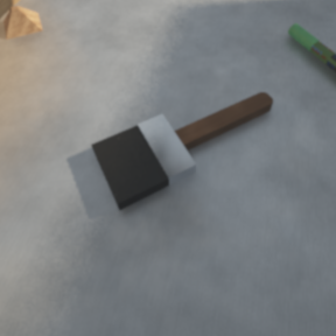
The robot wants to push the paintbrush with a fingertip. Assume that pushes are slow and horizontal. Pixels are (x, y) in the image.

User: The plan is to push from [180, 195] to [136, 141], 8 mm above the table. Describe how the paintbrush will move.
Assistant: It slides, and turns clockwise by about 35° (seen from above).
